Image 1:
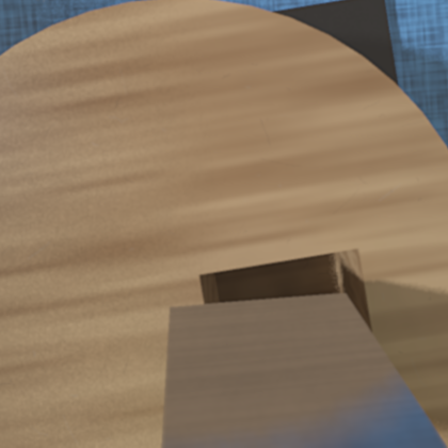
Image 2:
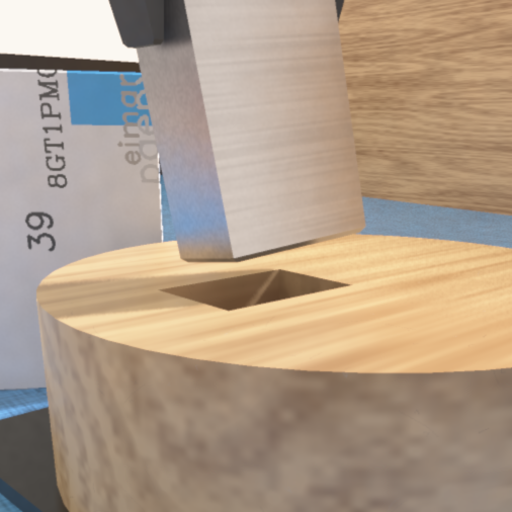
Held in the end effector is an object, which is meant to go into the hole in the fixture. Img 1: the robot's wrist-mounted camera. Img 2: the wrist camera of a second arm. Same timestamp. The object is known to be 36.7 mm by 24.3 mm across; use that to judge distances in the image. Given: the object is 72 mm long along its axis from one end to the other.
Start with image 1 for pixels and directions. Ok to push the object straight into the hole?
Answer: Not yet. Swing the object's rear end 5° left and 10° to the near side, pivoting on its tip. Turn it 8° counterclockwise, as seen from its rear end. Move the object 7.6 mm right and 2.6 mm to the near side. Then guide it straight in.

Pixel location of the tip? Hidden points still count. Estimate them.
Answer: (259, 348)

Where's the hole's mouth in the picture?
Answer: (287, 314)

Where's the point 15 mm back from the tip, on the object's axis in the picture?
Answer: (272, 403)

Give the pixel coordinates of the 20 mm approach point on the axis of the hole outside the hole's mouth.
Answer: (300, 361)

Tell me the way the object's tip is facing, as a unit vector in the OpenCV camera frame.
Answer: [-0.11, -0.17, 0.98]

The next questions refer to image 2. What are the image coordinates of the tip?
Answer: (274, 247)

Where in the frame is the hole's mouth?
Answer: (257, 287)

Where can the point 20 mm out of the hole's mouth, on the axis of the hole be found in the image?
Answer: (257, 197)

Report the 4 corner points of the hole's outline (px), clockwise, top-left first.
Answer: (157, 289), (280, 269), (352, 285), (228, 311)

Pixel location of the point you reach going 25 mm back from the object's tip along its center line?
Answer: (254, 136)

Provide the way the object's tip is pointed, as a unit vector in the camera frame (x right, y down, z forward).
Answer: [0.16, 0.94, 0.28]

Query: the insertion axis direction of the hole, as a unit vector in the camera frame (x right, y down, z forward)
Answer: [-0.02, 0.94, 0.35]

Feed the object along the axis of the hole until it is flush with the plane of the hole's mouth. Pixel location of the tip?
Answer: (273, 281)

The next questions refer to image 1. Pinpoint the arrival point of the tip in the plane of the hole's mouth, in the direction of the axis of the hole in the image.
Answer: (257, 331)

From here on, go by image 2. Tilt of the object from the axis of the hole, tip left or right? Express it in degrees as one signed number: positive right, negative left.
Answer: 10
